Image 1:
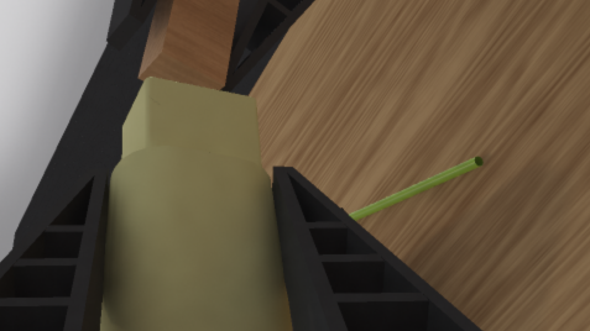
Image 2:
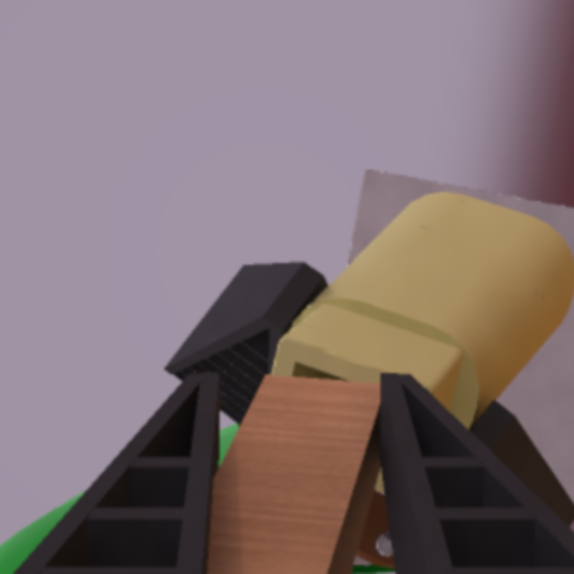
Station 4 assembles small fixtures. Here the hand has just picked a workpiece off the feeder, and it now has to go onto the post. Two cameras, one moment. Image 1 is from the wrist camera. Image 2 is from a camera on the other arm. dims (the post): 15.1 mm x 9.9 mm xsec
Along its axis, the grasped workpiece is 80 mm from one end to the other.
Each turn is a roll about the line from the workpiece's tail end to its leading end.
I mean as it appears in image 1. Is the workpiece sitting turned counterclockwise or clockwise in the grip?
Clockwise
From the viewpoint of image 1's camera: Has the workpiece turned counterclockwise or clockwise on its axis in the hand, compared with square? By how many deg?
Clockwise, 18 degrees
